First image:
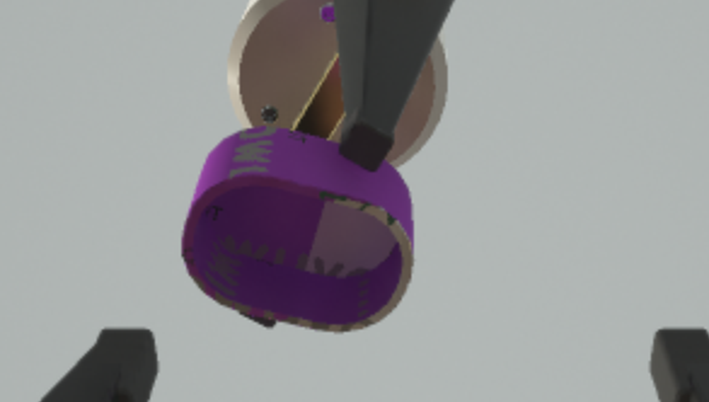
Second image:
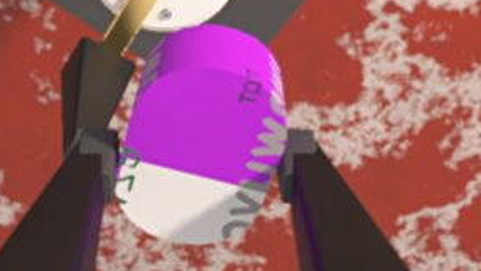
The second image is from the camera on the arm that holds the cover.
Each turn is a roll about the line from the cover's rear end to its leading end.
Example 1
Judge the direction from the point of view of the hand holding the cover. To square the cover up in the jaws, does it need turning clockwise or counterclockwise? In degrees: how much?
Counterclockwise, 15°
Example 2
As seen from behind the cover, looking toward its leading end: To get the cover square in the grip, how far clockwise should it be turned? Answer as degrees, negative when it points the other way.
-15
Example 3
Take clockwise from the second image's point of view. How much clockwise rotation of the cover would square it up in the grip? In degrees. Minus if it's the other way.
-15
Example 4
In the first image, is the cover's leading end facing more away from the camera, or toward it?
Toward
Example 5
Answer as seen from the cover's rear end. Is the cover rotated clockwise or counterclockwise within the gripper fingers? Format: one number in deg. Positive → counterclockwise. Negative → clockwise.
-15
